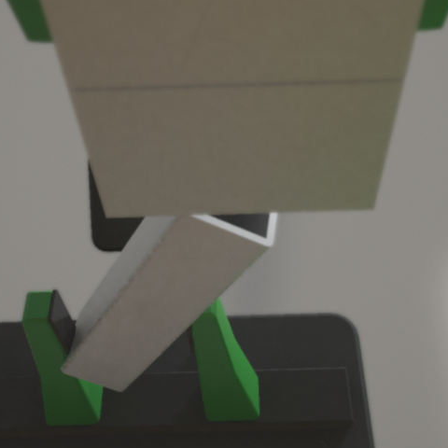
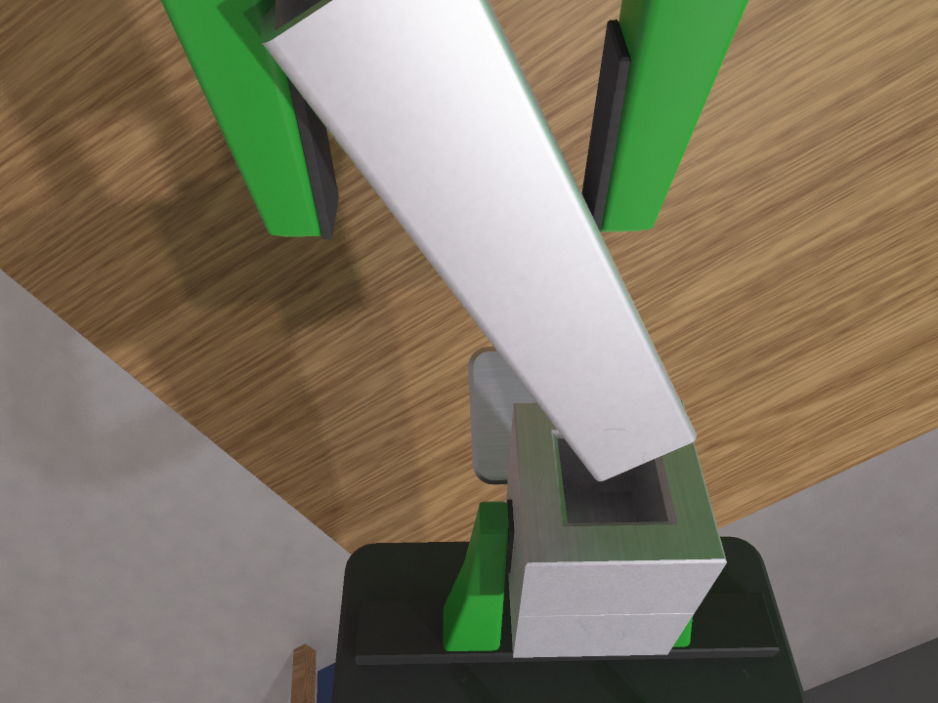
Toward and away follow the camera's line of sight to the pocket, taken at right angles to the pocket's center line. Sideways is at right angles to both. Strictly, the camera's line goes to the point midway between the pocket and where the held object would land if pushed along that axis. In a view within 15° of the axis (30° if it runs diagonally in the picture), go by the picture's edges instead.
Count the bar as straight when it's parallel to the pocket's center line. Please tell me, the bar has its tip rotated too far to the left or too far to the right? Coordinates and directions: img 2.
Too far to the right.
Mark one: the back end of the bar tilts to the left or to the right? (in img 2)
left
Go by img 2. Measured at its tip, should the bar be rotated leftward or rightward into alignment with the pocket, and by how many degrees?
Leftward, 24°
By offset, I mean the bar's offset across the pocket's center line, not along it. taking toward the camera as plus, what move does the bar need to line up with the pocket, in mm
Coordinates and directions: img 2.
-2 mm
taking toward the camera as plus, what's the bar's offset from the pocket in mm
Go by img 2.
+2 mm
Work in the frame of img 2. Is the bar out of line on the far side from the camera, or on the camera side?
On the camera side, 2 mm.
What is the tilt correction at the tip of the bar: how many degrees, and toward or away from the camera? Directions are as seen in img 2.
12° toward the camera
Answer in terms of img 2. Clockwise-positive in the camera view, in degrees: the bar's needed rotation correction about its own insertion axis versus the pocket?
10°
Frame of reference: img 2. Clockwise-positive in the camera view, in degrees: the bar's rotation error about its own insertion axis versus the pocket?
-10°
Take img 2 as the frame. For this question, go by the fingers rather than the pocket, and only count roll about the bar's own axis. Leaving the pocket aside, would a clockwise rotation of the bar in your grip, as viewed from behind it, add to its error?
No
